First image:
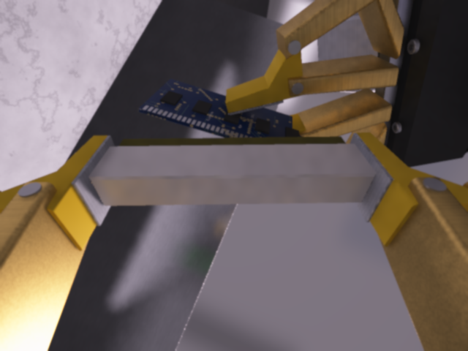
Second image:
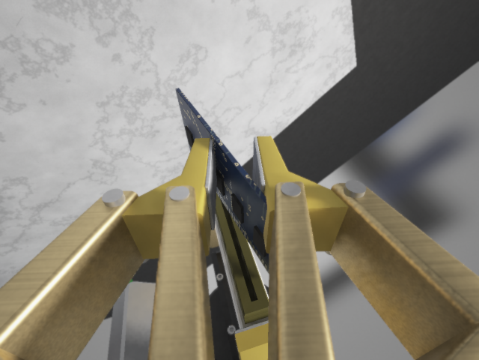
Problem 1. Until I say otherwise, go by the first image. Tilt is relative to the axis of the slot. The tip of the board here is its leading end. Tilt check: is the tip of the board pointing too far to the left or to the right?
left
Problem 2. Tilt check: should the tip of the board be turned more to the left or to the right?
right
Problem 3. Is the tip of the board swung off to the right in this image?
No.
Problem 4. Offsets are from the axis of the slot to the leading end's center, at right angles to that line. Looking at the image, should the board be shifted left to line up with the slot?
No
